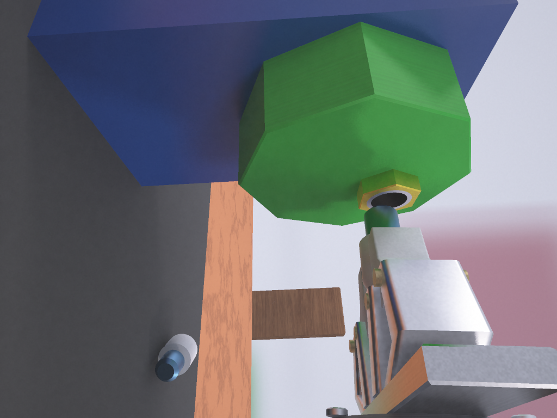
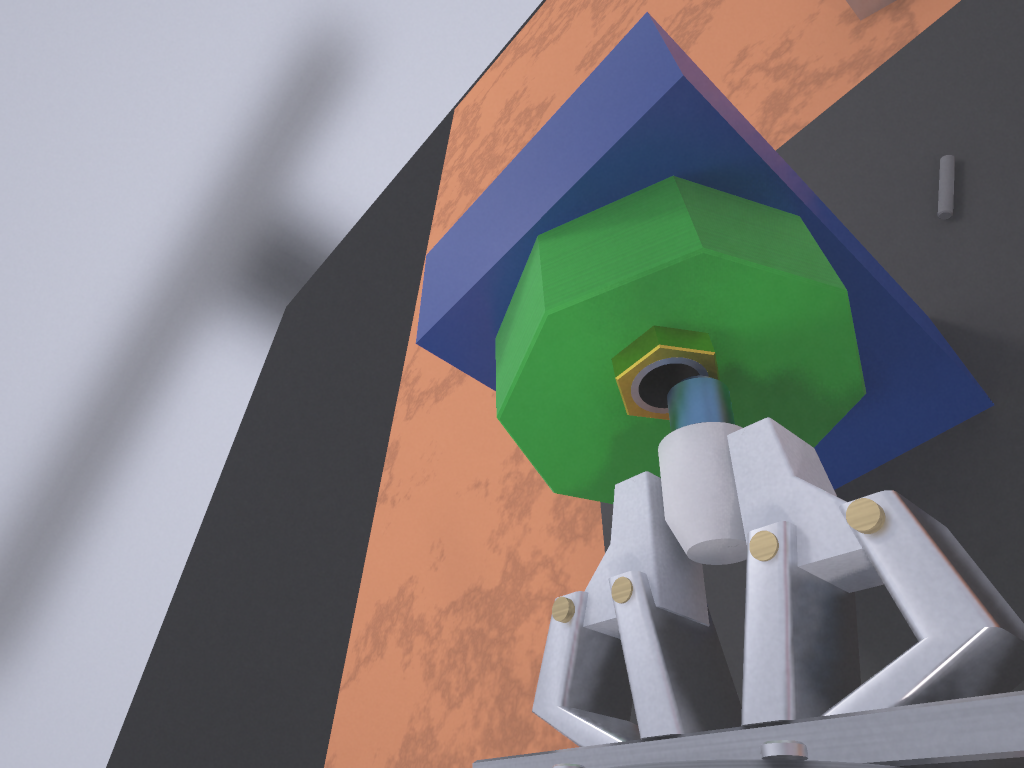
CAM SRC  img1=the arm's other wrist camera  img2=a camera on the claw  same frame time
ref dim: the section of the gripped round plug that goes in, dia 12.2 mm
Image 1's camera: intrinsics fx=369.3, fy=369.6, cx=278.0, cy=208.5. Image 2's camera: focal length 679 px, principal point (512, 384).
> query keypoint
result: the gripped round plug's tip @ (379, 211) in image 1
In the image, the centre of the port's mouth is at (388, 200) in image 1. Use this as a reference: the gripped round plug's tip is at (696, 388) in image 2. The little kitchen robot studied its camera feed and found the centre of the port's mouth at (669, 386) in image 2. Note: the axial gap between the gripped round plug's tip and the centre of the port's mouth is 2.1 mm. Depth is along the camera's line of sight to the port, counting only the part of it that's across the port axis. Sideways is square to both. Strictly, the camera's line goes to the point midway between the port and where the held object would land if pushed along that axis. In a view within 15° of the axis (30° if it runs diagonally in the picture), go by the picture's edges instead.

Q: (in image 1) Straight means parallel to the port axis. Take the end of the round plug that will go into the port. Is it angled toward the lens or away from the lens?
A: Away from the lens
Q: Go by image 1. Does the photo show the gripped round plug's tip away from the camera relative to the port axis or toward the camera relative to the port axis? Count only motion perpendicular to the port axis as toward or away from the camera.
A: away
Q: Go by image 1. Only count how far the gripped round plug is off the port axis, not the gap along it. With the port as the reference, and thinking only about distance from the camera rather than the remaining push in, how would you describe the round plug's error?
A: Further from the camera than the target
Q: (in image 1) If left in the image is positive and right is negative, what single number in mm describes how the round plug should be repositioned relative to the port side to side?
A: -3.8 mm
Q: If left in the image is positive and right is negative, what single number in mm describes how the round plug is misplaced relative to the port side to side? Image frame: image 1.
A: +3.8 mm
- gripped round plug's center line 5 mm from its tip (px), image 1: (381, 222)
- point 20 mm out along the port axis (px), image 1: (398, 252)
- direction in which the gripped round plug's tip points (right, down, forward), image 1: [0.04, -0.81, 0.59]
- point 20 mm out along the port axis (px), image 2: (690, 461)
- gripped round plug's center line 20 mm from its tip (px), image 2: (709, 475)
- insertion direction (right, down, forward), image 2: [-0.02, -0.69, 0.72]
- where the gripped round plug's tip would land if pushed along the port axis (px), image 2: (694, 381)
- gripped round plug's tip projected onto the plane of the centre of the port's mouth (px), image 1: (379, 206)
